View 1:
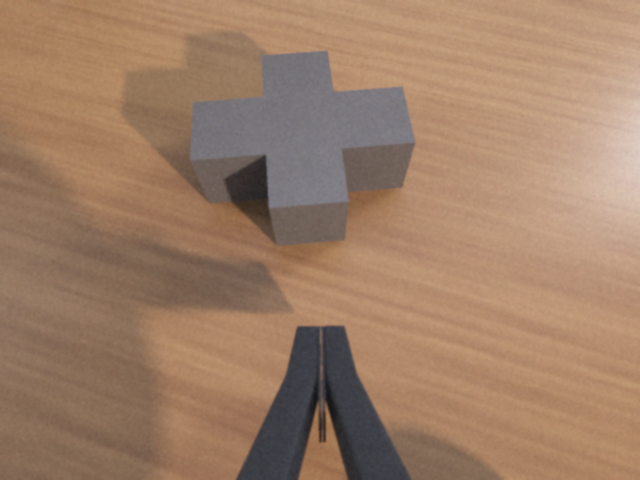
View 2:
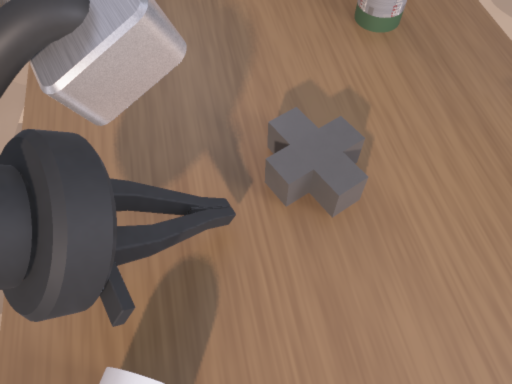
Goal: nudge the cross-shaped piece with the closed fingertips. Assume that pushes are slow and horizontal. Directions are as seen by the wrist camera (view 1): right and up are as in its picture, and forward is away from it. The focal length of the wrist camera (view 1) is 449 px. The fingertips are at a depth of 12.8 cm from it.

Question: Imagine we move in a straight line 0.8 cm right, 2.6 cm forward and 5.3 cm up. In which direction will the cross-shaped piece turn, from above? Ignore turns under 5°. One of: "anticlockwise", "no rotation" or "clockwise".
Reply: anticlockwise

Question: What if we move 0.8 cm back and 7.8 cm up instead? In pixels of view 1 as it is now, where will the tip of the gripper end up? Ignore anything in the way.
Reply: (321, 54)

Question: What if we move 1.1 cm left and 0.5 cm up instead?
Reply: (281, 322)
